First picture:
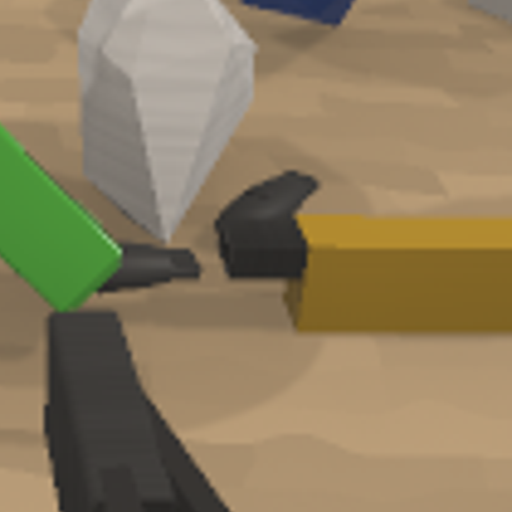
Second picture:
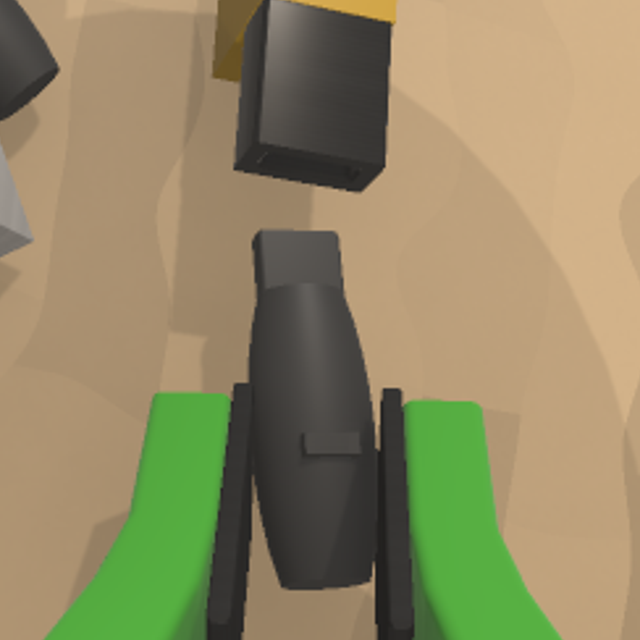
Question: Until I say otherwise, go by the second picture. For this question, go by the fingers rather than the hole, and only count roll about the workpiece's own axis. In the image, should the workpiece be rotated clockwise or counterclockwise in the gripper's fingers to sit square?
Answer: counterclockwise

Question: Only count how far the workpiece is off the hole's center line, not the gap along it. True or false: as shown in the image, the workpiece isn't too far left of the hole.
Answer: False

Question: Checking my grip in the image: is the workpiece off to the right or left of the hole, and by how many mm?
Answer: Left, 0.8 mm

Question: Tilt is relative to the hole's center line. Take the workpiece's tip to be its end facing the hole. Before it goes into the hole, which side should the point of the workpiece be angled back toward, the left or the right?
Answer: It should be angled back toward the right.

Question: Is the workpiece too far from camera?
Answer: Yes
